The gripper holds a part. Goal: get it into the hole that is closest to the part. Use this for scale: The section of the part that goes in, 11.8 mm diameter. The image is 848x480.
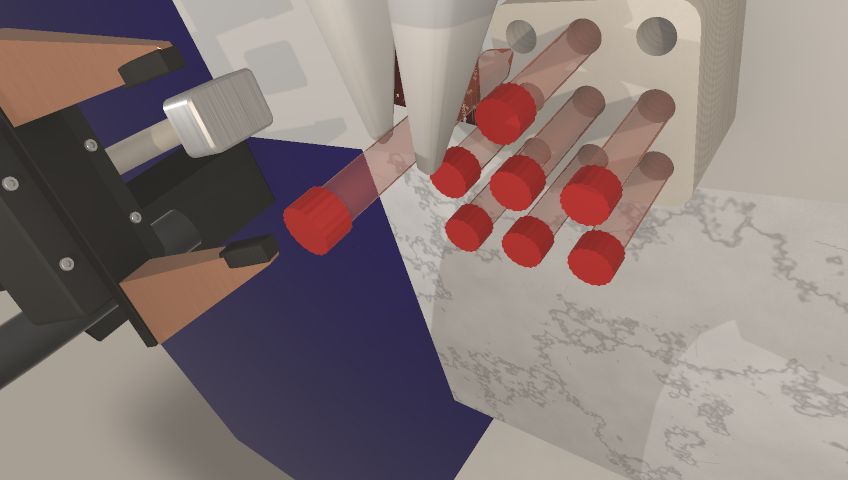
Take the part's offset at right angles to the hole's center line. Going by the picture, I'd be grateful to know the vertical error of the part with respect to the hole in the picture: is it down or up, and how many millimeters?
Down, 1.5 mm

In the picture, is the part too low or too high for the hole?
It's too low in the picture.

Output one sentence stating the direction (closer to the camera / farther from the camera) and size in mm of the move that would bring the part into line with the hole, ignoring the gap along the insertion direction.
Move it 1.1 mm farther from the camera.
